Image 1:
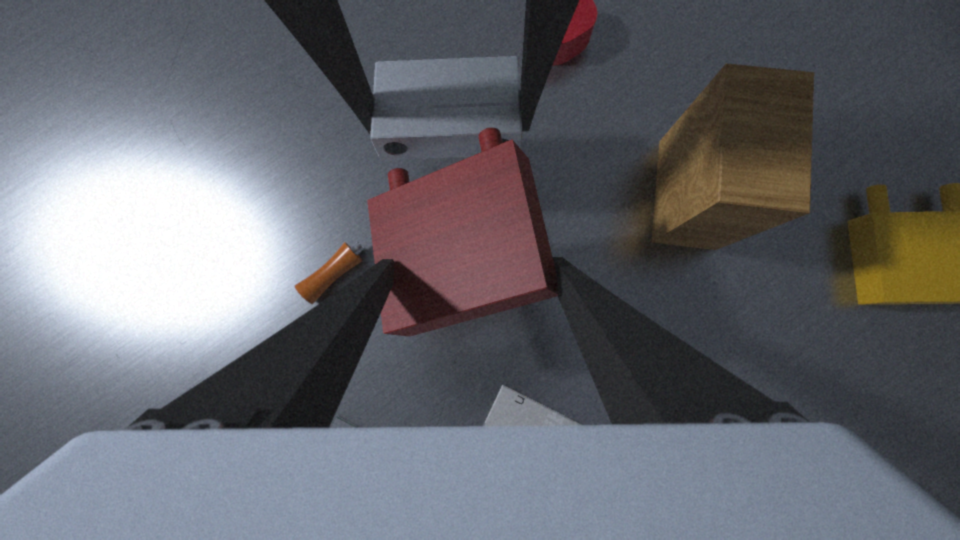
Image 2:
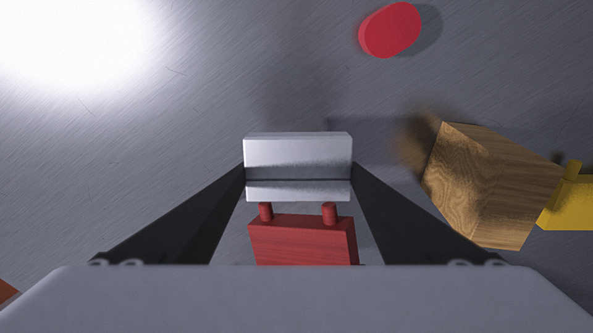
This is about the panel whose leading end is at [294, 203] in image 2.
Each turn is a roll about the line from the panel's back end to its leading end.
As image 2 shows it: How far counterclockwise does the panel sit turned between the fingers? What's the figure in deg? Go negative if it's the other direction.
-25.9

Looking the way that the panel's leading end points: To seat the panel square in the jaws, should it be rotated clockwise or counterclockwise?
clockwise
